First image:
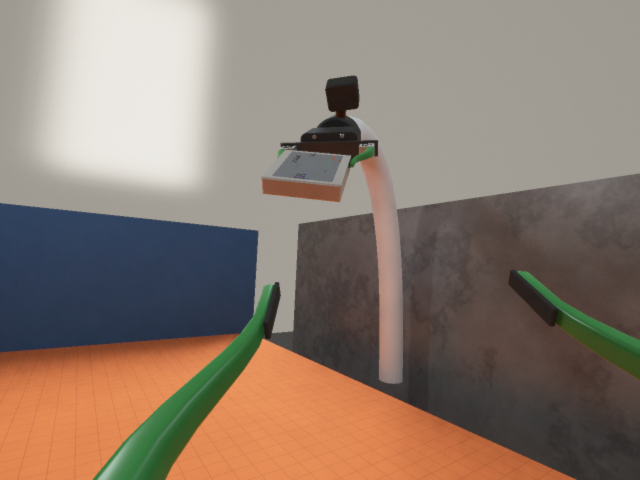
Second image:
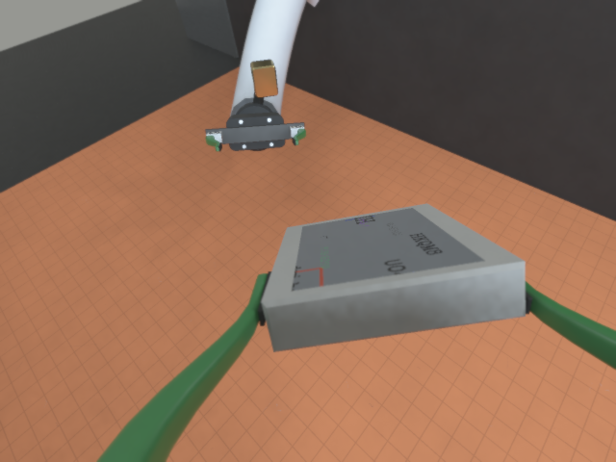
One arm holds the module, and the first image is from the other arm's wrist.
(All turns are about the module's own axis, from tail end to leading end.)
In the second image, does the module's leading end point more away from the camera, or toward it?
Away

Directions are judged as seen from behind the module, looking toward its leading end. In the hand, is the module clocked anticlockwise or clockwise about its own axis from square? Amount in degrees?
6.5 degrees anticlockwise

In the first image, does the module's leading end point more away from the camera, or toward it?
Toward
